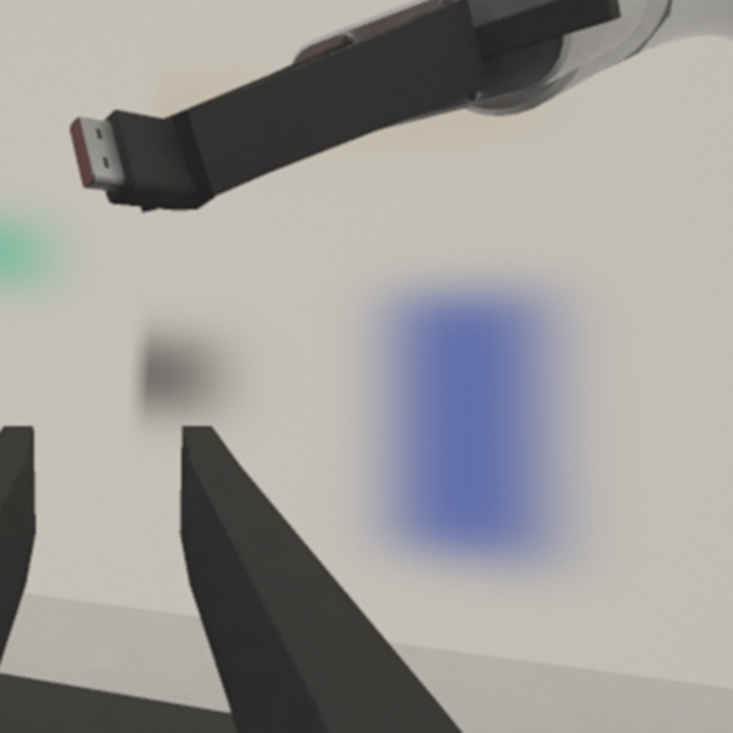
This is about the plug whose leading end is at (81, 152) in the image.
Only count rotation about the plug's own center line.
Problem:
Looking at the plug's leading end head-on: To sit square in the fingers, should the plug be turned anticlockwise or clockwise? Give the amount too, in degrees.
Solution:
clockwise, 19°

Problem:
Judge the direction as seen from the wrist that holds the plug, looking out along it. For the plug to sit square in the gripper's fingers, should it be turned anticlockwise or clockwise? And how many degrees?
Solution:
anticlockwise, 19°
